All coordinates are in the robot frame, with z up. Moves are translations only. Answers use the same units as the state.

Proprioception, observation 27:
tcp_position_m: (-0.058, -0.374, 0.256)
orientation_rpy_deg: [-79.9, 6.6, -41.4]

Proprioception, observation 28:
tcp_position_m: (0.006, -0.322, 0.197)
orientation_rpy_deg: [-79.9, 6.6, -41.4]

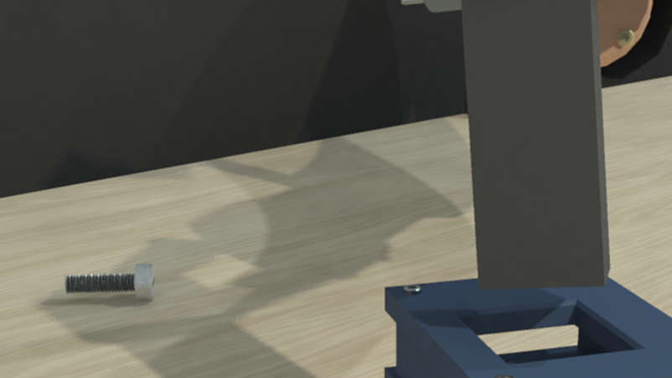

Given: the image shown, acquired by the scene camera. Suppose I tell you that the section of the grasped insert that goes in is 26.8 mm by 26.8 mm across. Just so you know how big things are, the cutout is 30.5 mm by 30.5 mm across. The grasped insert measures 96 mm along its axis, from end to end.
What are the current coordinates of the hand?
(0.006, -0.322, 0.197)
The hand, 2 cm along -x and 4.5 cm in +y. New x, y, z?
(-0.014, -0.277, 0.197)
